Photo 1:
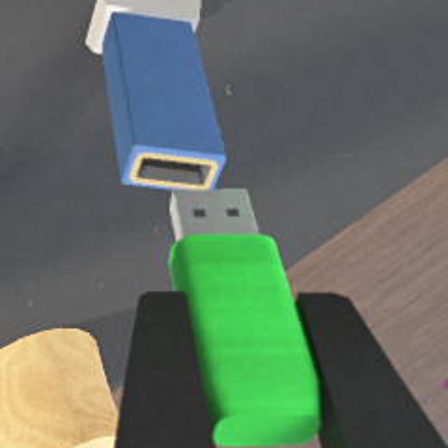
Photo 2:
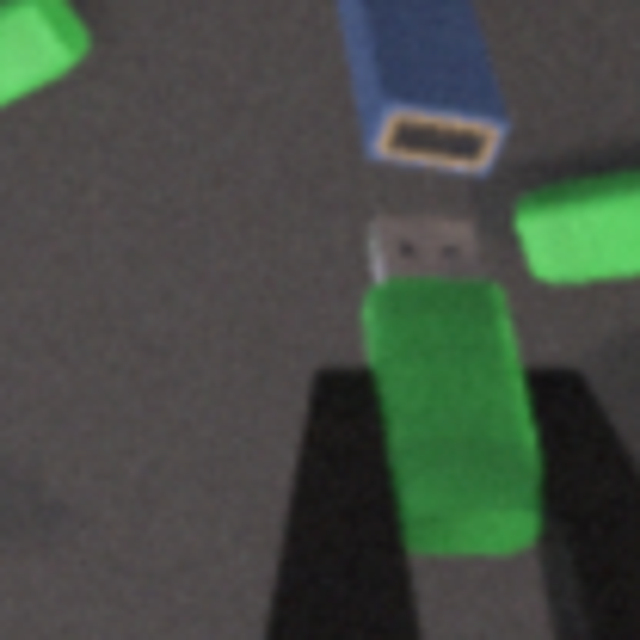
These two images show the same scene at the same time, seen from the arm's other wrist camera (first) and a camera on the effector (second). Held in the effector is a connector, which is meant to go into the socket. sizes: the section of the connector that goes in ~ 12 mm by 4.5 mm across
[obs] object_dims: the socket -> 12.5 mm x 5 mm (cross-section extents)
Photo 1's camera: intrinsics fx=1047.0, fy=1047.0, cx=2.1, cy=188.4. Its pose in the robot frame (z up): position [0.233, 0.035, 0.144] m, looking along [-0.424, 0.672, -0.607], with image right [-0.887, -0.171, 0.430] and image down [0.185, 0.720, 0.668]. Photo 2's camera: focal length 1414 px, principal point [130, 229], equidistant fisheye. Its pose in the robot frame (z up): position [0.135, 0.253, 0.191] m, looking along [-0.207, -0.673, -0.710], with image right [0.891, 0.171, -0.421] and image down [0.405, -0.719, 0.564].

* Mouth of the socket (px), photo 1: [173, 171]
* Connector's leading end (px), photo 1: [207, 198]
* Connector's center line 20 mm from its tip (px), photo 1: [231, 291]
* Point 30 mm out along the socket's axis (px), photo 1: [200, 303]
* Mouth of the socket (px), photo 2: [438, 141]
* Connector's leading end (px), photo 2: [420, 231]
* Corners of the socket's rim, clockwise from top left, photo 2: [397, 118], [490, 133], [478, 162], [386, 148]
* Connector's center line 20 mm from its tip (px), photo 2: [442, 353]
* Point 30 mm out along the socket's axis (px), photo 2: [479, 314]
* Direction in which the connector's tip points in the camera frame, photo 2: [0.02, -0.68, 0.73]
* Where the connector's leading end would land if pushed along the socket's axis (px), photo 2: [407, 169]
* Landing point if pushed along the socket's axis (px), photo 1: [196, 151]
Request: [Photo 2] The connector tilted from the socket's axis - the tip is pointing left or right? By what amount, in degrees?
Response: 1 degree right
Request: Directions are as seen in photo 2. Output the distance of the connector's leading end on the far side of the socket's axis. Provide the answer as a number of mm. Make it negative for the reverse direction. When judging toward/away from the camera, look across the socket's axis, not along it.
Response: 3.4
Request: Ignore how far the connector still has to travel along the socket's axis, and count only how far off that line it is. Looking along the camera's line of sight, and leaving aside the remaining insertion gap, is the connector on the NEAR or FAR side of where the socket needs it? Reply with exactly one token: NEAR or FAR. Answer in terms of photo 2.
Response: FAR
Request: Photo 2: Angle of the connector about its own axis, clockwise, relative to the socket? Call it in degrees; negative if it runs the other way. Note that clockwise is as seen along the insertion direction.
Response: -9
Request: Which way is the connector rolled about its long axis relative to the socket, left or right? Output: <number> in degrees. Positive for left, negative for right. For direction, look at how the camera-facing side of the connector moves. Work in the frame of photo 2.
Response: 9
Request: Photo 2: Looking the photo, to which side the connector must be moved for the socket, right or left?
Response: Right
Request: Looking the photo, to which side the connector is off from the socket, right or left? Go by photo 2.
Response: Left
